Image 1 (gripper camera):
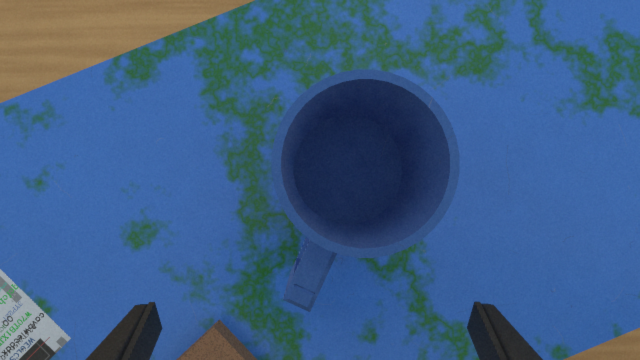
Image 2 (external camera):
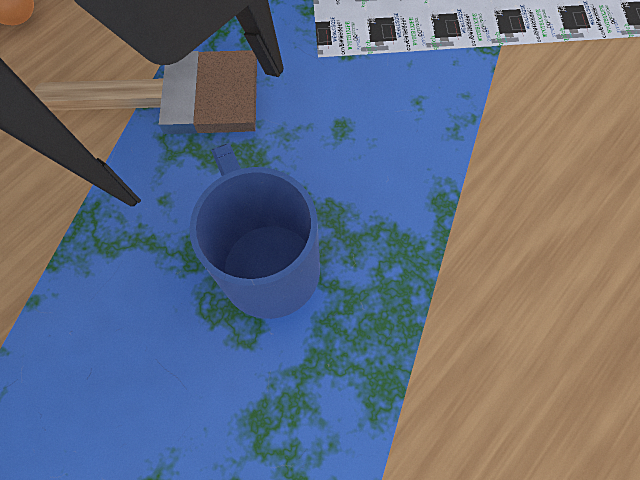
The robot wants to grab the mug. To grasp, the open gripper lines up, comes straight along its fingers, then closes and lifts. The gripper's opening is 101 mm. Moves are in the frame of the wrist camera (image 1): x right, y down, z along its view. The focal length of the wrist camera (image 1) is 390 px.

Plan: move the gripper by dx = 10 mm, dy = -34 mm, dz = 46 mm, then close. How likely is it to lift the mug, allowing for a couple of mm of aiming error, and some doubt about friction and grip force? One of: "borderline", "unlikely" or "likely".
likely

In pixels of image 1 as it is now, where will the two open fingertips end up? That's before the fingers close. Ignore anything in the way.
(224, 201) and (452, 201)

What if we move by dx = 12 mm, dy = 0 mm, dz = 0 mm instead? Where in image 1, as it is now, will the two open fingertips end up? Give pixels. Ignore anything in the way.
(195, 314) and (505, 314)

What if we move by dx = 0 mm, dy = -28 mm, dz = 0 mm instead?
(159, 227) and (469, 227)

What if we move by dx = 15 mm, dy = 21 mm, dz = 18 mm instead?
(218, 355) and (490, 355)
